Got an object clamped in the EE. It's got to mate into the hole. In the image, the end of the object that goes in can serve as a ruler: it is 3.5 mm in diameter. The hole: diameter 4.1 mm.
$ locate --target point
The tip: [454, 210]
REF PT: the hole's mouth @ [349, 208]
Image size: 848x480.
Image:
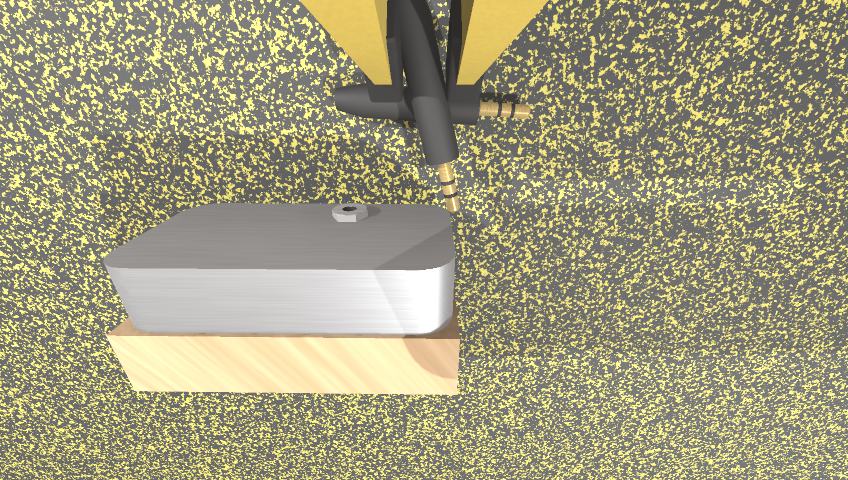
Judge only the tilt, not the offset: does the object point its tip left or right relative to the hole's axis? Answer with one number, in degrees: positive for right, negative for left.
14

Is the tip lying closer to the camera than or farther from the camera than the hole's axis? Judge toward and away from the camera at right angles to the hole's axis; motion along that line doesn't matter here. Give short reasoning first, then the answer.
Tip at [454, 210], hole at [349, 208]
Gap along the axis ≈ 1.6 mm
Pushed straight in, it lands at [453, 216]
Its miss has a component of 9.9 px closer to the camera
Scale that way ≈ 1.29 px/mm
Offset = 9.9 / 1.29 = 7.7 mm
Answer: Closer

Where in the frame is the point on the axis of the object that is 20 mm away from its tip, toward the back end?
[437, 135]

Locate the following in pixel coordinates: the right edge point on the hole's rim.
[356, 208]

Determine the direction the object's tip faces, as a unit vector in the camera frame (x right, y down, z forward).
[0.24, 0.87, 0.44]

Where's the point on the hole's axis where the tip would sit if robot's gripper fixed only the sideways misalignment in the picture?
[349, 203]
